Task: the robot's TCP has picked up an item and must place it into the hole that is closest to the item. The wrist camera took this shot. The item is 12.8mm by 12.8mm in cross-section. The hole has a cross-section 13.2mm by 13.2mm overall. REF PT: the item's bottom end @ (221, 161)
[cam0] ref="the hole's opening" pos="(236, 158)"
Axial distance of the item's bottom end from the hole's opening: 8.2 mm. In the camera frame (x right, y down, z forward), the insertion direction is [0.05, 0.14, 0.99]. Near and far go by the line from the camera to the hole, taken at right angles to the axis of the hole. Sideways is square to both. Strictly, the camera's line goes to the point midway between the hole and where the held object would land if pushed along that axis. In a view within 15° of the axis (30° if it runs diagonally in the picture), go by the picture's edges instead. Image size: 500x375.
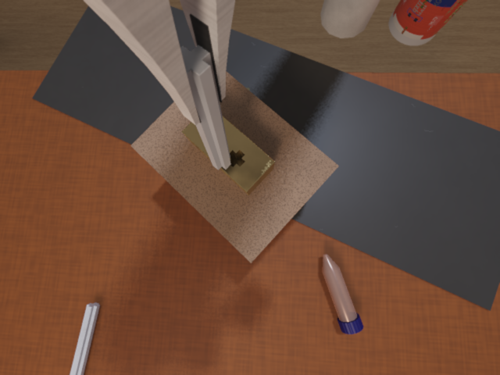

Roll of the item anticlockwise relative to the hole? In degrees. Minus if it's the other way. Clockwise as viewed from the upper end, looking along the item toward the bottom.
+3

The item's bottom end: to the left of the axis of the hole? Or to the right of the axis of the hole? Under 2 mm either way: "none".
left

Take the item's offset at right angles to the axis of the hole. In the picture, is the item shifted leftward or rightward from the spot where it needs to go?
It's shifted leftward.

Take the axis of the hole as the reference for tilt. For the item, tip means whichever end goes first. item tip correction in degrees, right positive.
6

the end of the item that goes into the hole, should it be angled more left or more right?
right

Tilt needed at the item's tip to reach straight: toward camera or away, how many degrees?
Away, 5°

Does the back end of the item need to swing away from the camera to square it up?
No
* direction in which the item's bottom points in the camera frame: [-0.01, 0.26, 0.97]
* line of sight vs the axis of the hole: 17°
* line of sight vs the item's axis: 23°
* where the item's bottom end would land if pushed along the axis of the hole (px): (223, 164)
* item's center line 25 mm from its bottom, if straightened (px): (214, 151)
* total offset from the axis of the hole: 10.5 mm
